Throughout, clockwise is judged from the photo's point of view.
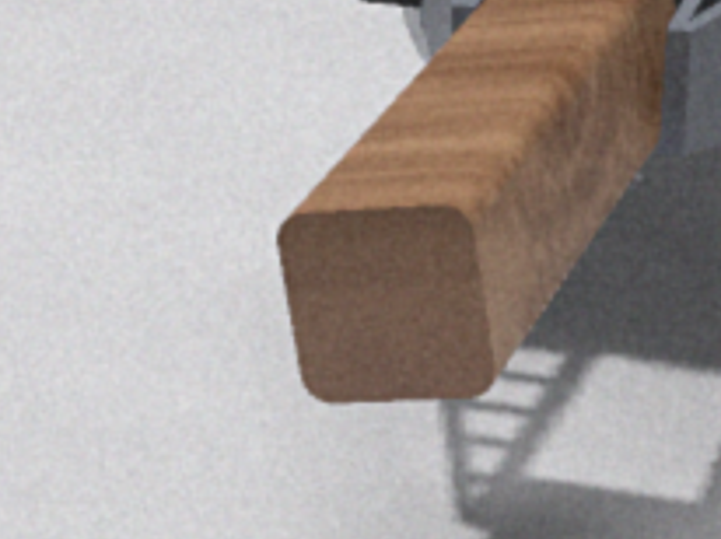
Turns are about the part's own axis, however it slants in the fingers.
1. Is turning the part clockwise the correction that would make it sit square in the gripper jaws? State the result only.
yes

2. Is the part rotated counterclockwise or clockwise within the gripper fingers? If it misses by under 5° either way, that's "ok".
counterclockwise
